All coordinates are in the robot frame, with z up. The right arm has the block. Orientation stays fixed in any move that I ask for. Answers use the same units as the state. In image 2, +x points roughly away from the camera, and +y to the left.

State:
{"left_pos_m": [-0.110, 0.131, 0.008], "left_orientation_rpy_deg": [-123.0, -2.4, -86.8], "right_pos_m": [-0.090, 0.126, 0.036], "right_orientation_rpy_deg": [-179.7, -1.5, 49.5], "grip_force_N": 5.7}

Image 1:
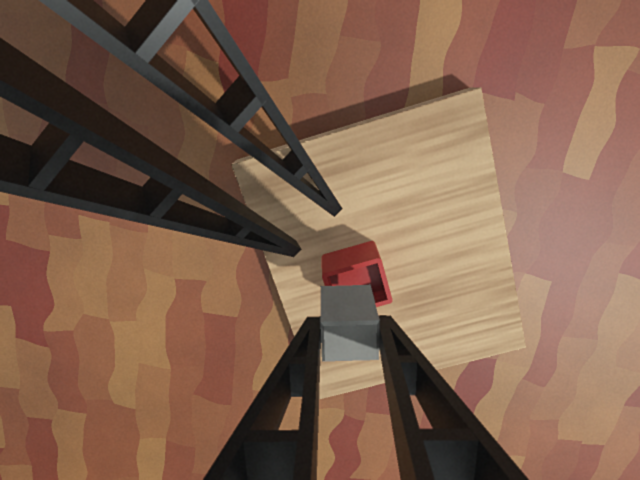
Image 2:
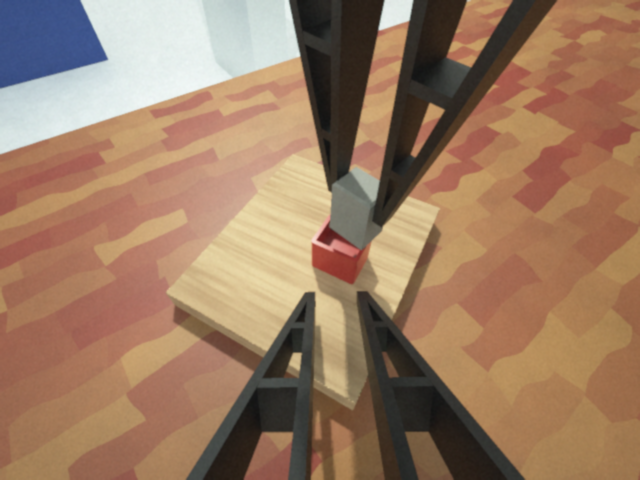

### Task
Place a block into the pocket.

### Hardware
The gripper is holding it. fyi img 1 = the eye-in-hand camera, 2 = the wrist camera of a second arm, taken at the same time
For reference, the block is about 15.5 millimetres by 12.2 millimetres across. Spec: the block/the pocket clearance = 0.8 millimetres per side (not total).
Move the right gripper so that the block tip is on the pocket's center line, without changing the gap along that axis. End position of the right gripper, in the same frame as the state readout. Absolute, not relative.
[-0.088, 0.130, 0.036]
